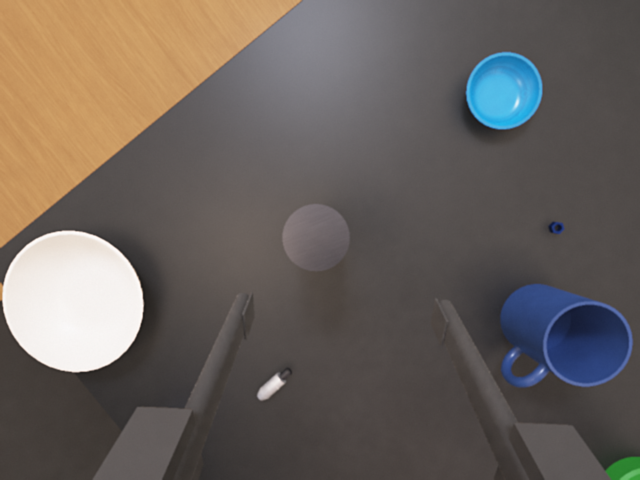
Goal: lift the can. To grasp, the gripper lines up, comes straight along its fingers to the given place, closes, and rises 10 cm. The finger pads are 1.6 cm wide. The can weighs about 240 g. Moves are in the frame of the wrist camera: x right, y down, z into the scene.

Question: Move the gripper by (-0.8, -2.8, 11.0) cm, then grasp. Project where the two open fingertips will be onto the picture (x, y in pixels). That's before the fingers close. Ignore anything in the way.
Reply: (269, 247) and (380, 251)

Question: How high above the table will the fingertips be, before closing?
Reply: 10.5 cm

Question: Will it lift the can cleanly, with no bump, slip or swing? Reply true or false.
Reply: true

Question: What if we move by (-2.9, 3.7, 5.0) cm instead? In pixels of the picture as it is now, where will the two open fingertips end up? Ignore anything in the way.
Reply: (226, 344) and (365, 349)

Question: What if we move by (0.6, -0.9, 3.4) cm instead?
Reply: (273, 280) and (424, 284)
